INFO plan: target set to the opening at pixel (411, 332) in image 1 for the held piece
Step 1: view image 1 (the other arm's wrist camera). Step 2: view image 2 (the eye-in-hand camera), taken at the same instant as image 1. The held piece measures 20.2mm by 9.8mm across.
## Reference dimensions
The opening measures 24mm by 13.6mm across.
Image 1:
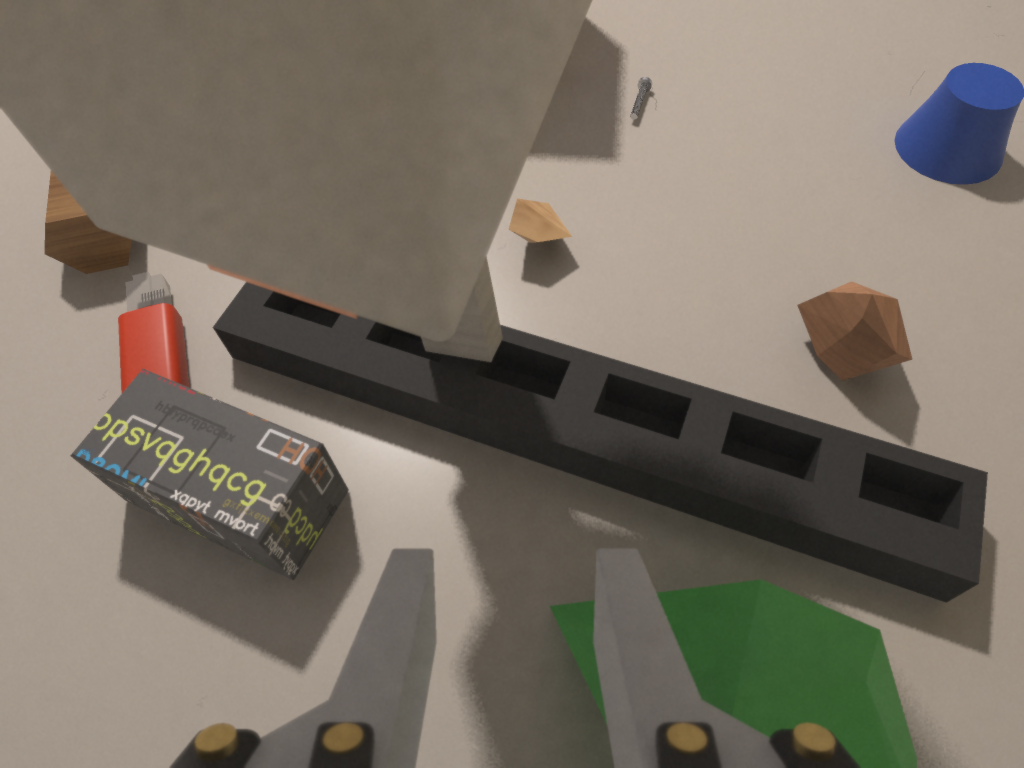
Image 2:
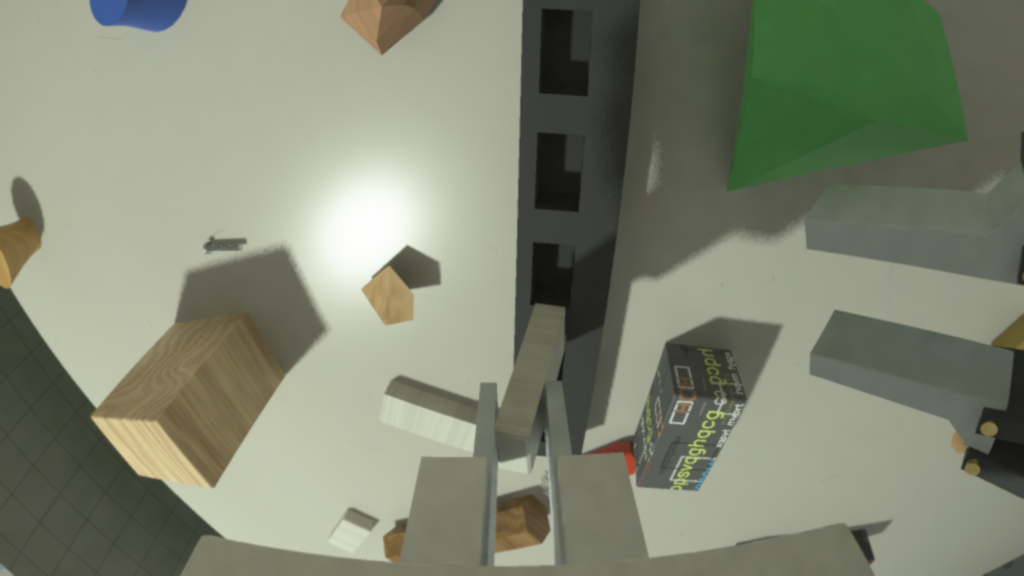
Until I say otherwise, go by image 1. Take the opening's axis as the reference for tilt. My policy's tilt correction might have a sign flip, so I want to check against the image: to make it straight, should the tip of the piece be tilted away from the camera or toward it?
The tip should be tilted away from the camera.
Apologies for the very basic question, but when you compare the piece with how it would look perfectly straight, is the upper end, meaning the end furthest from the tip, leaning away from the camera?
Yes
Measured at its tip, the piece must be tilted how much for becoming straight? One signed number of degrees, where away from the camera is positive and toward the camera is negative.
+11°
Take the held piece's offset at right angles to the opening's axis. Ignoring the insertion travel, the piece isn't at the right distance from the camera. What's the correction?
Move it farther from the camera.
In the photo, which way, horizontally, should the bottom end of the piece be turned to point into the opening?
Left
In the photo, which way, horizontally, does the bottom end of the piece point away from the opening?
Right
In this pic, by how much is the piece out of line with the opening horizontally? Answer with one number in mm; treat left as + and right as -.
-14.1 mm
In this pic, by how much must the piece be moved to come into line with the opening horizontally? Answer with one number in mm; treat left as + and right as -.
+14.1 mm
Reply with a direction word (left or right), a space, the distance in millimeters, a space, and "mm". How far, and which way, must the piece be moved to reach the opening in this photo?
left 14.1 mm
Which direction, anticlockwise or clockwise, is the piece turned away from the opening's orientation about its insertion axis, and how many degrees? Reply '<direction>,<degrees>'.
anticlockwise,3
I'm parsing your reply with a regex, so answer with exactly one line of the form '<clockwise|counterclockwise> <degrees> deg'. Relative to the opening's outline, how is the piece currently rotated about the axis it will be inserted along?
counterclockwise 3 deg
